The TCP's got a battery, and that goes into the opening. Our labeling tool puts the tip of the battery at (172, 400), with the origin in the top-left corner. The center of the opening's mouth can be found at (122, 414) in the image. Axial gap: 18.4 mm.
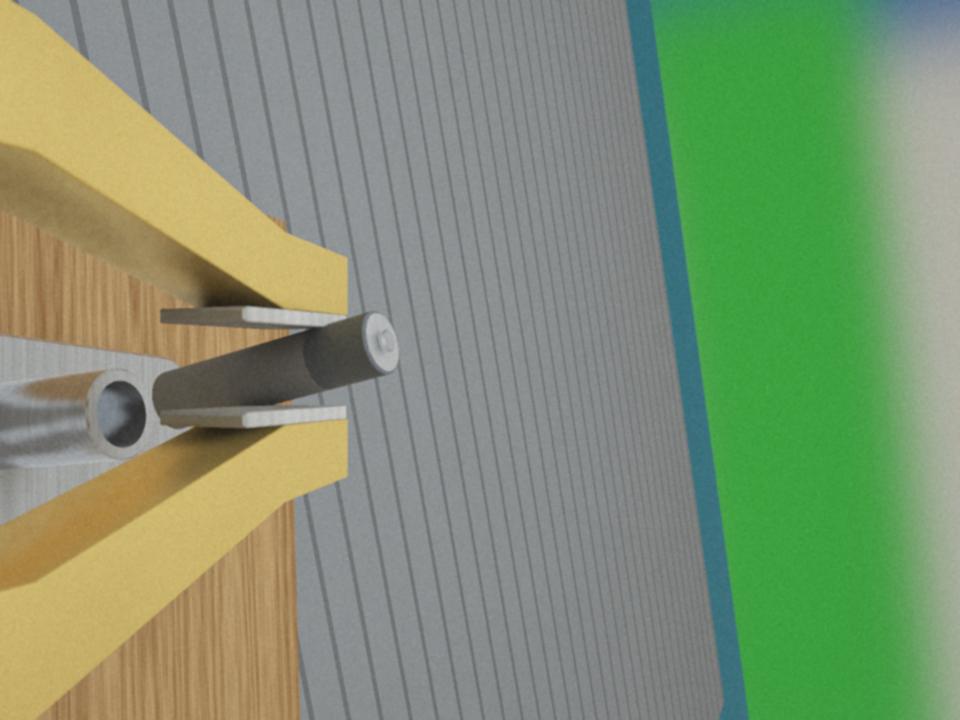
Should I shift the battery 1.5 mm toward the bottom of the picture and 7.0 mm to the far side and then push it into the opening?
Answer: Not yet. Tilt the battery's tail end 7 deg toward the bottom of the picture, pivoting on its tip. Then make that move, and slide it straight in.
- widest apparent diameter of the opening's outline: 68 px
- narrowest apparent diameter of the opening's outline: 50 px
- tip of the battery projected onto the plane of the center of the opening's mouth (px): (93, 409)
